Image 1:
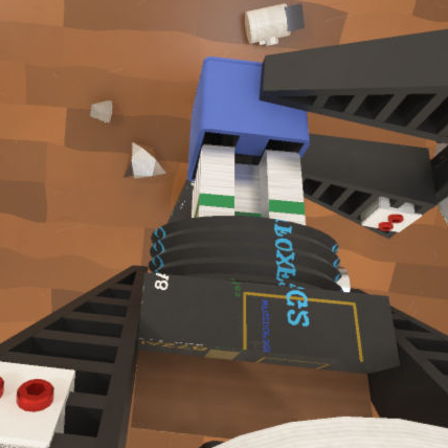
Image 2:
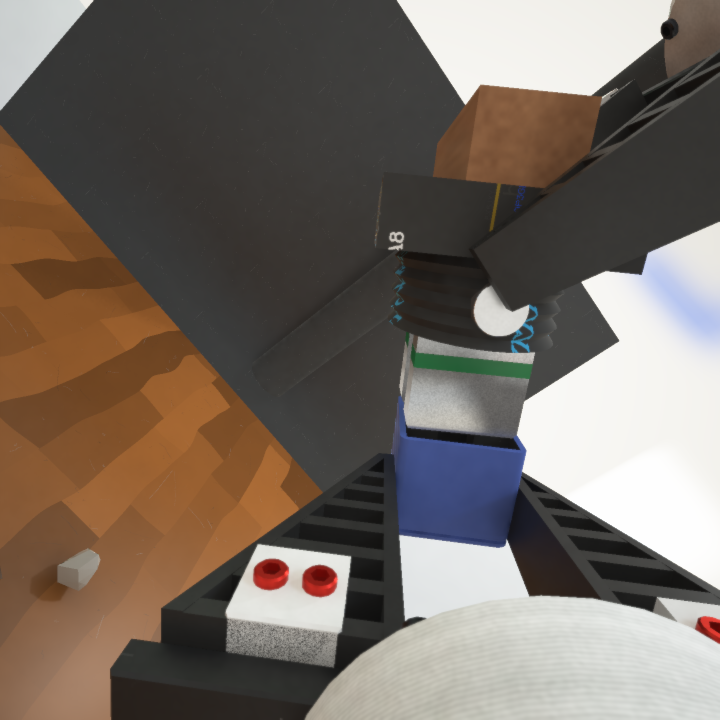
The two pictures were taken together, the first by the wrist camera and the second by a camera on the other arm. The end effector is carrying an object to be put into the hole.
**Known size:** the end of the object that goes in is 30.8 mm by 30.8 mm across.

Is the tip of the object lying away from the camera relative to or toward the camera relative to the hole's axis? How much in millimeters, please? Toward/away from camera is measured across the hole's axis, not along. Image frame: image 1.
away, 2 mm
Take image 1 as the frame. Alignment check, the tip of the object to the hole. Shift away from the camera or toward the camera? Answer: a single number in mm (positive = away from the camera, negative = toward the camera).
-2
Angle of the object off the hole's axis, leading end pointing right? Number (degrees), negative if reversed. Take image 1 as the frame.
0
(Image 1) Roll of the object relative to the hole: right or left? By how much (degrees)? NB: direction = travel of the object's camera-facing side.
left, 3°
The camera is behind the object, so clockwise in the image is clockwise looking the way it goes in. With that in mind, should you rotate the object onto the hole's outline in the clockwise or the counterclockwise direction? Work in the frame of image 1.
Rotate it in the clockwise direction.
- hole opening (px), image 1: x=243, y=162
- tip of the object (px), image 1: x=241, y=171
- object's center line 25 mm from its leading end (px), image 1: x=241, y=239
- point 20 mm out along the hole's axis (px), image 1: x=242, y=215
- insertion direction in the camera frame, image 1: [0.11, -0.86, 0.50]
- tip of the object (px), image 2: x=451, y=412
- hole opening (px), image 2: x=455, y=420
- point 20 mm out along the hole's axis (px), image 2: x=465, y=359
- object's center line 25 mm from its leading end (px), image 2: x=464, y=334
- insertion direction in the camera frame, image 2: [-0.10, 0.96, 0.27]
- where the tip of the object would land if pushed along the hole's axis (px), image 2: x=449, y=419
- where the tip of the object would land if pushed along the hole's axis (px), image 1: x=241, y=165
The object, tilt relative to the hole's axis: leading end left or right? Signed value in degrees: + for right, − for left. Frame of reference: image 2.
0
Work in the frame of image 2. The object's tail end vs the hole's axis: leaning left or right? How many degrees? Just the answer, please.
0°
